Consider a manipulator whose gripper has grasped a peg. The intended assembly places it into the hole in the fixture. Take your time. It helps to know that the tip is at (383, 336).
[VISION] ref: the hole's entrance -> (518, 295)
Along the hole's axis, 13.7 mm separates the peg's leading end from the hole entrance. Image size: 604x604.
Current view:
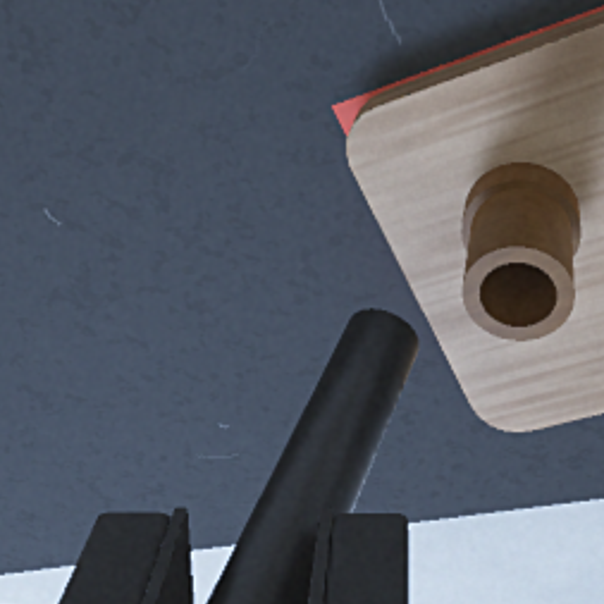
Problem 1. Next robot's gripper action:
Swing the peg's tail end 10° right and 12° toward the camera, pivoting on its tip. Move the peg 23.8 mm right and 4.1 mm toward the camera. Then guide it straight in.
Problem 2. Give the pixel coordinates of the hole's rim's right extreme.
(556, 301)
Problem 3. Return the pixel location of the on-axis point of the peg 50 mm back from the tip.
(265, 593)
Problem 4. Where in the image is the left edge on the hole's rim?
(479, 289)
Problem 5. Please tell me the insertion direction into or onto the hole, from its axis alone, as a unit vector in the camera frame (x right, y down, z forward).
[0.12, -0.43, 0.89]
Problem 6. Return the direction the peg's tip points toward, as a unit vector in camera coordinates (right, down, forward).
[0.30, -0.57, 0.76]
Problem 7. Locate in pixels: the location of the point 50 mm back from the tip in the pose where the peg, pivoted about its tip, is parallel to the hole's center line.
(325, 565)
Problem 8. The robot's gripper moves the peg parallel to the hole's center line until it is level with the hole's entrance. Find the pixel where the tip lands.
(394, 293)
